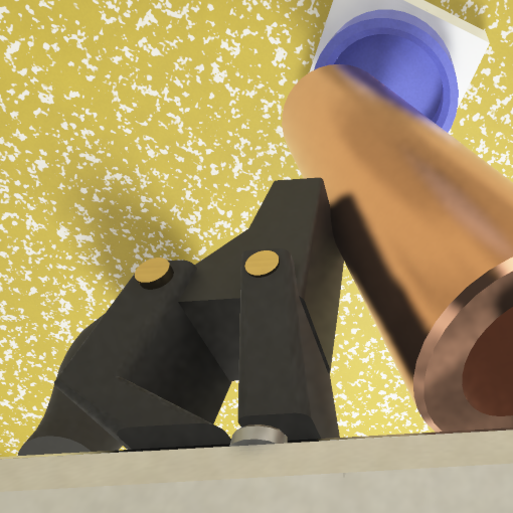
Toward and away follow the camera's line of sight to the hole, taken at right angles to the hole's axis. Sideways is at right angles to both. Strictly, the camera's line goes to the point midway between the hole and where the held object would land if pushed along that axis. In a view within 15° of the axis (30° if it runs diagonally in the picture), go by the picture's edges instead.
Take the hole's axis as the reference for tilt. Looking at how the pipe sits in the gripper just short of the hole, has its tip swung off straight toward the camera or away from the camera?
Its tip has swung 8° away from the camera.
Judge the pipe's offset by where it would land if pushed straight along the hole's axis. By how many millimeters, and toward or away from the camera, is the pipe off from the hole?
6 mm away from the camera.
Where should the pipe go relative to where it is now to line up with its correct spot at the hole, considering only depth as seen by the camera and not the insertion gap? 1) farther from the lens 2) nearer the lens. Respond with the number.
2
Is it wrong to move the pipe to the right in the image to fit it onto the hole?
No
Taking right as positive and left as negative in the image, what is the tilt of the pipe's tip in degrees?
-20°
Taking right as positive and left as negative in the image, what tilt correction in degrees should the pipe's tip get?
20°
